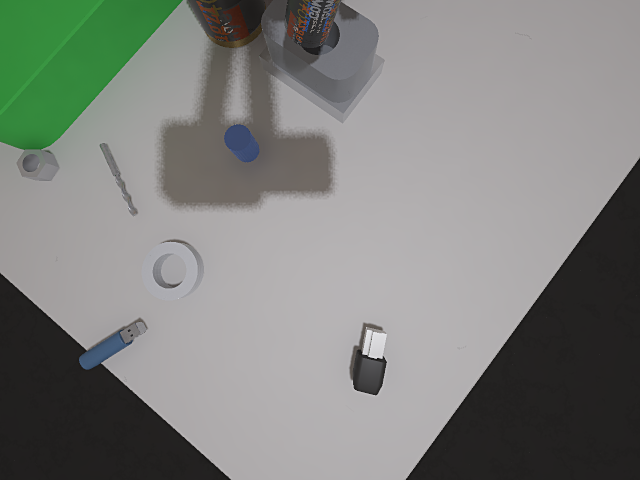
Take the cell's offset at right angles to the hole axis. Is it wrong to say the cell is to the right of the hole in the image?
Yes
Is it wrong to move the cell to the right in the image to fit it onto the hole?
No
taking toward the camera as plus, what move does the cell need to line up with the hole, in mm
-17.5 mm
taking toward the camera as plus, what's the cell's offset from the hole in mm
+17.5 mm
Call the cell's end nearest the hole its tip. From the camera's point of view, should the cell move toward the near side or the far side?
Toward the far side.
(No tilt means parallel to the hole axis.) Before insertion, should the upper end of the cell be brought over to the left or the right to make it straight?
left
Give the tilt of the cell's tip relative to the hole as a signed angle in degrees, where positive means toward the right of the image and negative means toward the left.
-16°
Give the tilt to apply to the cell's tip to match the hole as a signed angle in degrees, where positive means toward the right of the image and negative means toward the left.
+16°
